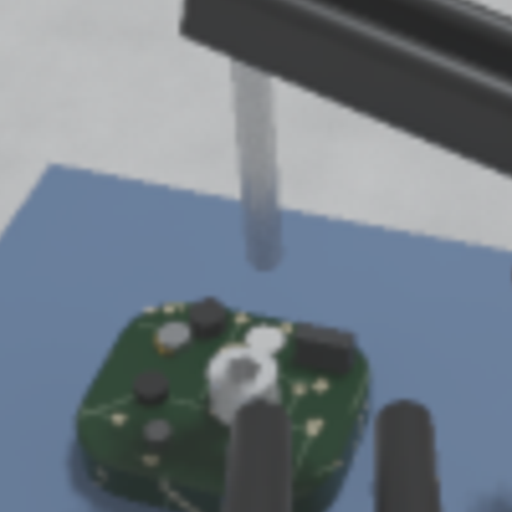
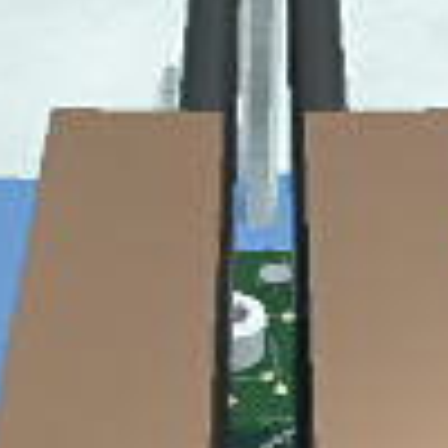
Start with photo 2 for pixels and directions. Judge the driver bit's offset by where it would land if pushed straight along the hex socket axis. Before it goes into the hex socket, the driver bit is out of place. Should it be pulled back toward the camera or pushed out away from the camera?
Pushed out

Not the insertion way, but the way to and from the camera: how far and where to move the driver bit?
3.7 mm farther from the camera

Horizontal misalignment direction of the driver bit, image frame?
right
